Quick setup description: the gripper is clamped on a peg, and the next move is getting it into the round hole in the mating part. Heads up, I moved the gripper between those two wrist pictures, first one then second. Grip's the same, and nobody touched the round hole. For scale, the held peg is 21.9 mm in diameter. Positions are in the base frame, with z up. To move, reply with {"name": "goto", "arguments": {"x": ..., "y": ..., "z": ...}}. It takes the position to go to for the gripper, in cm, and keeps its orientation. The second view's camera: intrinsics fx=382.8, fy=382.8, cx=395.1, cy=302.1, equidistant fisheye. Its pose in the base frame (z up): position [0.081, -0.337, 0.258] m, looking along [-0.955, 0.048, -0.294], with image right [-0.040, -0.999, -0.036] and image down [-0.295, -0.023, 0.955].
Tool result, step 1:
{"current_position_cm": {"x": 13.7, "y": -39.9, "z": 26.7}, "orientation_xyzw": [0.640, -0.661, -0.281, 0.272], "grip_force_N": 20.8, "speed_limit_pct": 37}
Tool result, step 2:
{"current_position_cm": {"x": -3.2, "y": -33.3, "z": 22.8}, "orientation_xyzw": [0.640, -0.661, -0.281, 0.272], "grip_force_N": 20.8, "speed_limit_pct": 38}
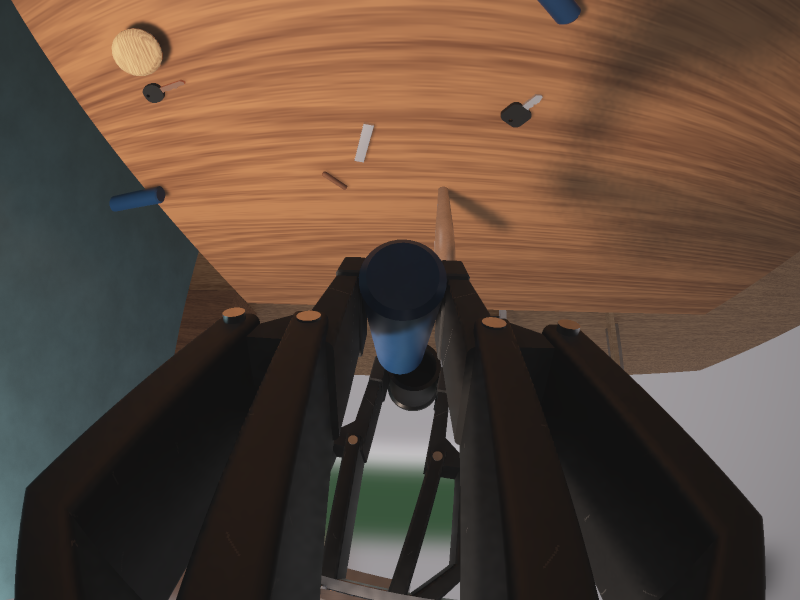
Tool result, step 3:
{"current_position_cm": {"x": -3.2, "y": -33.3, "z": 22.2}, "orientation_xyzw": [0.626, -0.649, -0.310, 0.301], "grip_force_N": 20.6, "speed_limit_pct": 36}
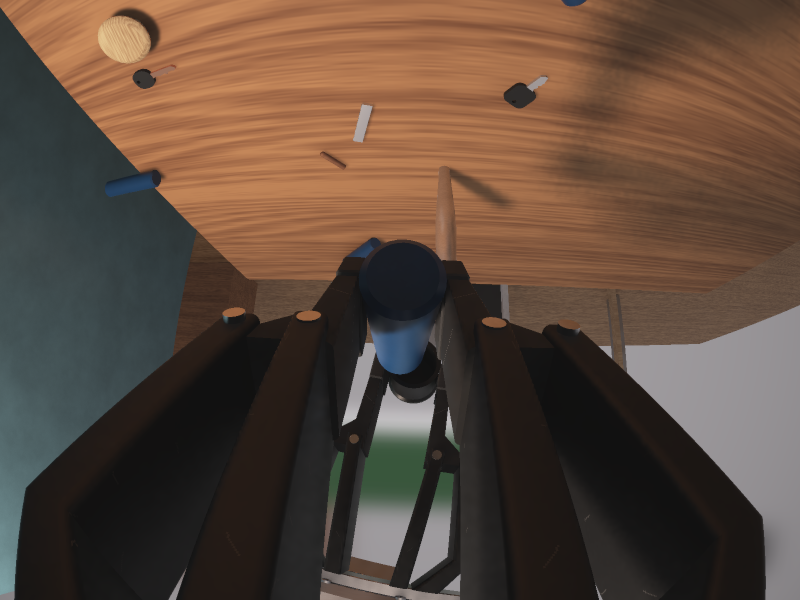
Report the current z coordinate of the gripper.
22.2 cm
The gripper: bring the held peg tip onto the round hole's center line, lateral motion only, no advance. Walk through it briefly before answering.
Now at {"x": -3.2, "y": -33.3, "z": 22.2}
Move by {"x": 0.0, "y": -0.7, "z": -0.1}
x: -3.2 + 0.0 = -3.2
y: -33.3 - 0.7 = -34.0
z: 22.2 - 0.1 = 22.1
Answer: {"name": "goto", "arguments": {"x": -3.2, "y": -34.0, "z": 22.1}}
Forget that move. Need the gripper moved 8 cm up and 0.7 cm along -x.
{"name": "goto", "arguments": {"x": -3.9, "y": -33.3, "z": 30.2}}
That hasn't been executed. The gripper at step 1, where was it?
{"x": 13.7, "y": -39.9, "z": 26.7}
